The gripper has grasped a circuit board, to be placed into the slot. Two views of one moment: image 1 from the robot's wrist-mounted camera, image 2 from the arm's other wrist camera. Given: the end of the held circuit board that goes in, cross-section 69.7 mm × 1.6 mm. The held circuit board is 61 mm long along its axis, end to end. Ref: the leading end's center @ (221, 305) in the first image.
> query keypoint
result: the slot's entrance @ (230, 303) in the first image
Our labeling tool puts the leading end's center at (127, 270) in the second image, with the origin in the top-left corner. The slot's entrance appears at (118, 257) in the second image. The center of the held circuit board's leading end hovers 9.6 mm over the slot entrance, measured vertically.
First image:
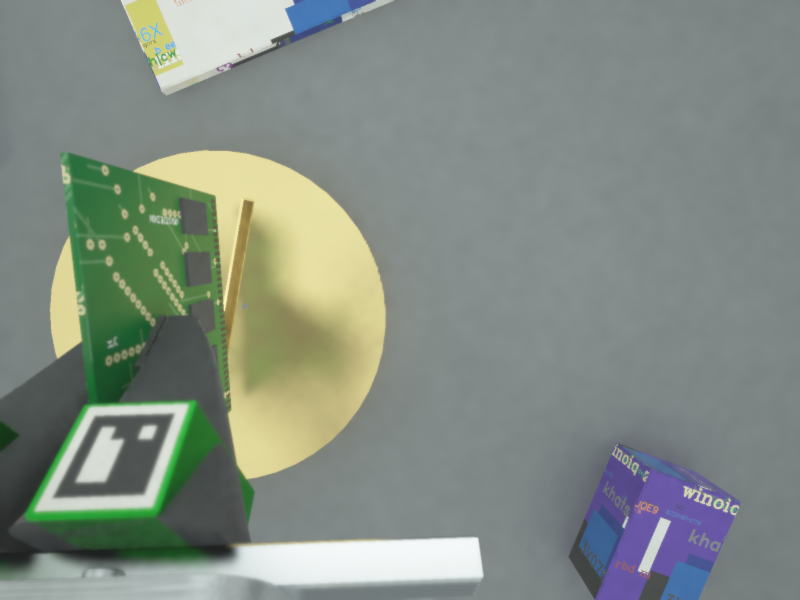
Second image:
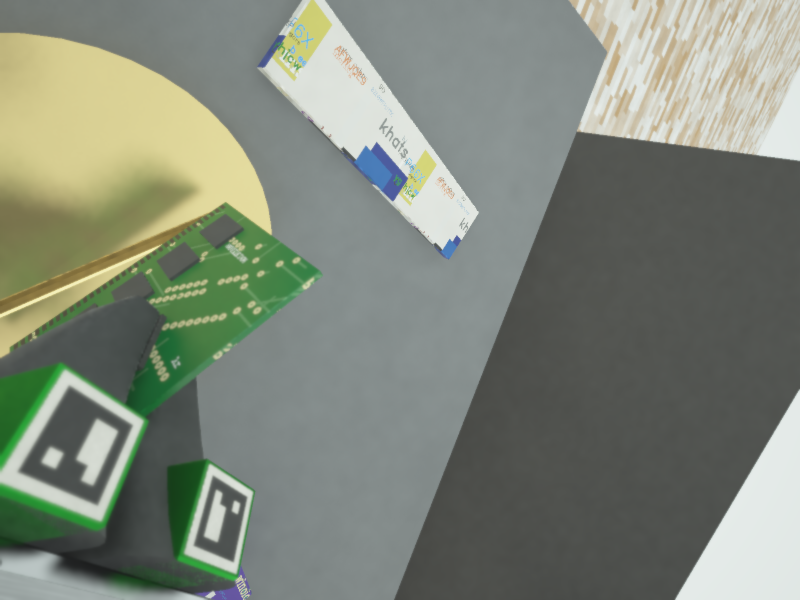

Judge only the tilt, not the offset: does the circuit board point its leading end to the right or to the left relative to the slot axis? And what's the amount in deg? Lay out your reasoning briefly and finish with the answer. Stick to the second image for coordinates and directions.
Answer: Leading end at (127, 270)
50 mm back along its center line: (171, 353)
If it were straight, that would be at (183, 346)
The difference has a component of 12.9 px to the left
At about 5.15 px/mm, that's 12.9 / 5.15 = 2.5 mm
Its rear end leans asin(2.5 / 50) = 3° that way, so its leading end points to the right
Answer: 3 degrees right
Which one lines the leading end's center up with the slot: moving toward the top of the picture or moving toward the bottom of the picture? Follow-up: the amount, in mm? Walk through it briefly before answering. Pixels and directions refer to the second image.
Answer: Leading end at (127, 270), slot at (118, 257)
Gap along the axis ≈ 9.6 mm
Pushed straight in, it lands at (120, 260)
Its miss has a component of 2.4 px toward the bottom of the picture
Scale that way ≈ 3.14 px/mm
Offset = 2.4 / 3.14 = 0.8 mm
Answer: 0.8 mm up
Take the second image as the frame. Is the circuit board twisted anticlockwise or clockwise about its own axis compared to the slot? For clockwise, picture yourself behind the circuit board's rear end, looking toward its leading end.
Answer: Anticlockwise
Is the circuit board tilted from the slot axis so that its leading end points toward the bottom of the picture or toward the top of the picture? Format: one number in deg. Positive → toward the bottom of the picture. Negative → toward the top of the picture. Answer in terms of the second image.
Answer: -1
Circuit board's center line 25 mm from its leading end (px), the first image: (183, 318)
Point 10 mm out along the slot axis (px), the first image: (218, 305)
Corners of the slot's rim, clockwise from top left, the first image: (243, 199), (252, 201), (218, 403), (208, 402)
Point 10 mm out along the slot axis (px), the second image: (126, 268)
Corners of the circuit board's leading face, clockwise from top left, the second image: (14, 343), (221, 203), (224, 208), (19, 347)
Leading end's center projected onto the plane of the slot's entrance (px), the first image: (232, 303)
